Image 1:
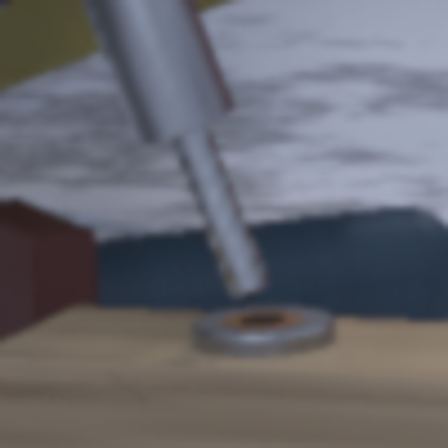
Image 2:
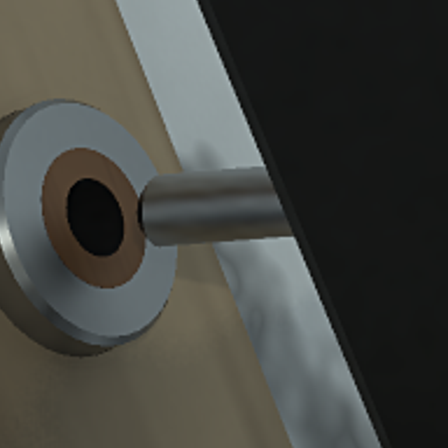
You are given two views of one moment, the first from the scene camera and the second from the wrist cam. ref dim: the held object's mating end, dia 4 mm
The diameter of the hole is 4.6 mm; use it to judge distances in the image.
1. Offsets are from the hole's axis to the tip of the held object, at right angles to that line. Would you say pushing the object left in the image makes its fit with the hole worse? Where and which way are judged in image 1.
Yes

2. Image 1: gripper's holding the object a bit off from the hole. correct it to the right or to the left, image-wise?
to the right

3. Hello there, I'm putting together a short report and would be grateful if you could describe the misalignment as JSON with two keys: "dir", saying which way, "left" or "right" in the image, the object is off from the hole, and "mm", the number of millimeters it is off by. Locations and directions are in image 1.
{"dir": "left", "mm": 1.0}

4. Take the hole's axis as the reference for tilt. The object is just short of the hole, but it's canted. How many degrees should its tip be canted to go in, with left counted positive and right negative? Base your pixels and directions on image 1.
+18°

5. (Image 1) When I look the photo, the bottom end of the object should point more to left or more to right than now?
left
